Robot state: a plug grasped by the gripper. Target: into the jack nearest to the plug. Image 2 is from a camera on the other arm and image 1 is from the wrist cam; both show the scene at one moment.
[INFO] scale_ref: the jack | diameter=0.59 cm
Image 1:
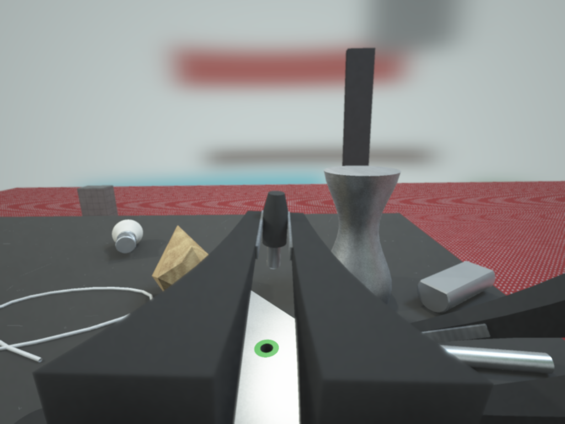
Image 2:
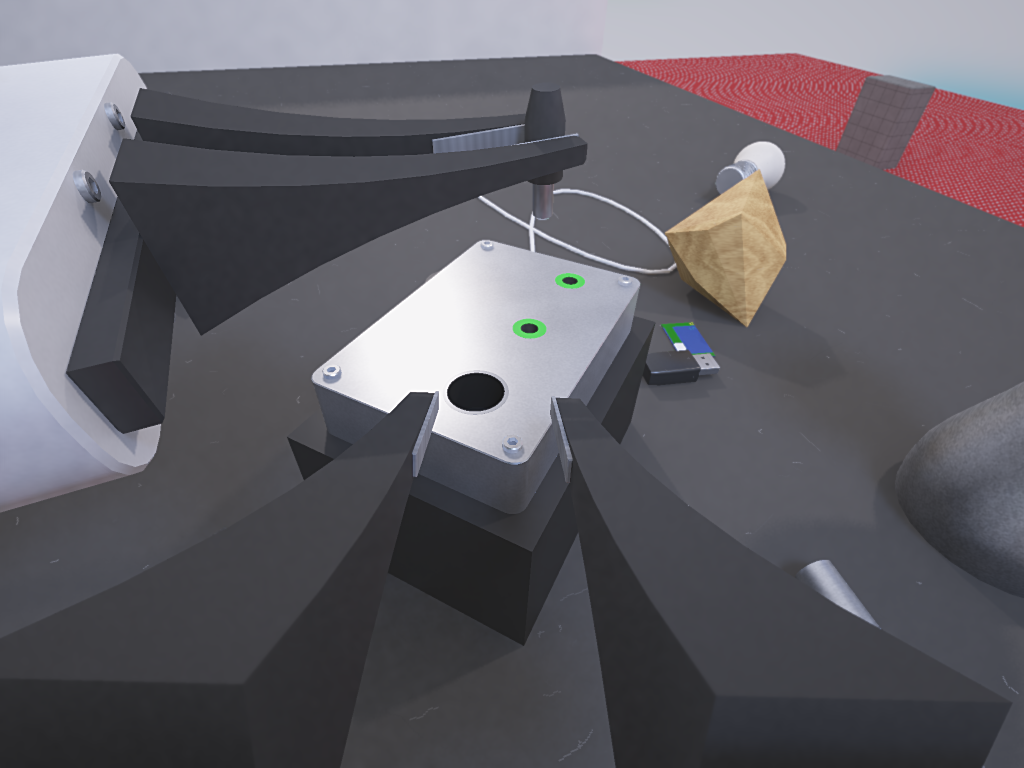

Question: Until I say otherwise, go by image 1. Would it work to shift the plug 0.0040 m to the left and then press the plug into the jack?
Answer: No. Swing the plug's rear end 4° to the left and 4° further from the camera, pivoting on its tip. Then make that move, and guide it straight in.
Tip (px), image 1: [273, 266]
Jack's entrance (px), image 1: [266, 348]
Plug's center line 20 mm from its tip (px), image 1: [275, 221]
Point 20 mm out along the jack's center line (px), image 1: [265, 308]
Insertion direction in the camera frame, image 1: [0.02, 0.97, 0.25]
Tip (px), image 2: [542, 216]
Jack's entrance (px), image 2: [529, 328]
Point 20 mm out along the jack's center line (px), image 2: [532, 273]
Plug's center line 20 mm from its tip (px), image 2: [544, 139]
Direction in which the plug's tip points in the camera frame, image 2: [0.02, 0.69, 0.72]
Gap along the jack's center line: 0.0394 m
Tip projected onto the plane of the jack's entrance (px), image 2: [535, 335]
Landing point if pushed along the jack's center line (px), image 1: [275, 347]
